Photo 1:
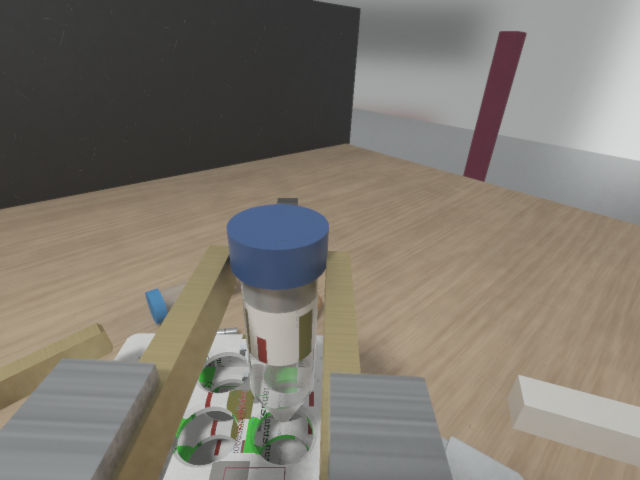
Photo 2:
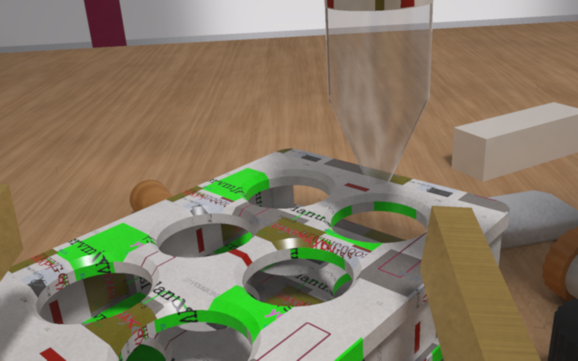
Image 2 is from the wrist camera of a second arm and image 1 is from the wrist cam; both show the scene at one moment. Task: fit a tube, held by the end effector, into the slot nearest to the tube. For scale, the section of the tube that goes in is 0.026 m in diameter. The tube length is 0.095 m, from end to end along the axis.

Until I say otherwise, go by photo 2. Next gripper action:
It's lined up and straight, so push it straight in.
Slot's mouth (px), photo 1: (284, 431)
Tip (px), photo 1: (283, 415)
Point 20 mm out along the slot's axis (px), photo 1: (283, 403)
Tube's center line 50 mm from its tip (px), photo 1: (281, 331)
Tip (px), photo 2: (378, 179)
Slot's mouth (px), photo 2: (378, 216)
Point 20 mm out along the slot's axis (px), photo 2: (378, 149)
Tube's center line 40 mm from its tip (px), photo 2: (378, 31)
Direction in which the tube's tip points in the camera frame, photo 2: [0.06, 0.92, 0.40]
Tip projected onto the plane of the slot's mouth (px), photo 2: (378, 216)
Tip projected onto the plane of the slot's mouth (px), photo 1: (283, 430)
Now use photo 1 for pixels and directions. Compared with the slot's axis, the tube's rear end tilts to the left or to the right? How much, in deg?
0°
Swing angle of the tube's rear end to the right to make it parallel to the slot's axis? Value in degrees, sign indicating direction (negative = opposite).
0
